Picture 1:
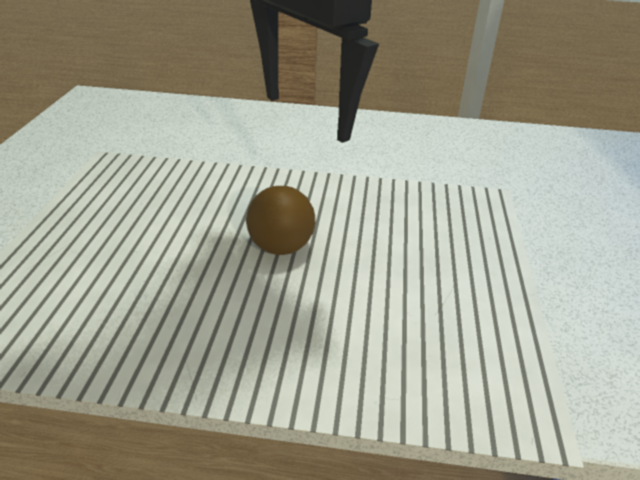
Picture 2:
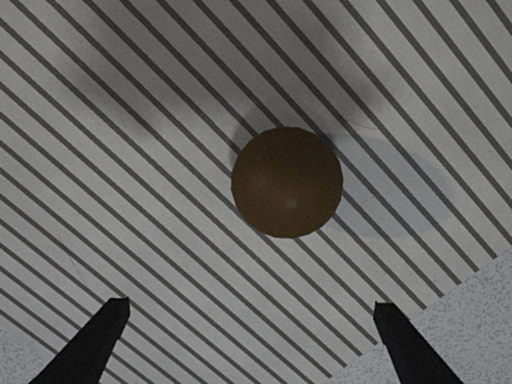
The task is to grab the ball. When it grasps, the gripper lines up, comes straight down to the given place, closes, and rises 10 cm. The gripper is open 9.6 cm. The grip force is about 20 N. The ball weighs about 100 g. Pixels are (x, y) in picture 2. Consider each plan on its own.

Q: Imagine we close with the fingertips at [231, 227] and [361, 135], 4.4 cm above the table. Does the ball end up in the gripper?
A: Yes.

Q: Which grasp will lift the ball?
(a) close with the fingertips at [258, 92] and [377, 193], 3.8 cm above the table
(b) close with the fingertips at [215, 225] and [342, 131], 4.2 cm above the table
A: (b)

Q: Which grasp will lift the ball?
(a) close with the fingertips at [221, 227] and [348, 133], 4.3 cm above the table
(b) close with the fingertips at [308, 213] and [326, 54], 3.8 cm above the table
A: (a)

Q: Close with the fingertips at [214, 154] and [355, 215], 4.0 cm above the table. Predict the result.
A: It's held firmly, and lifts cleanly.
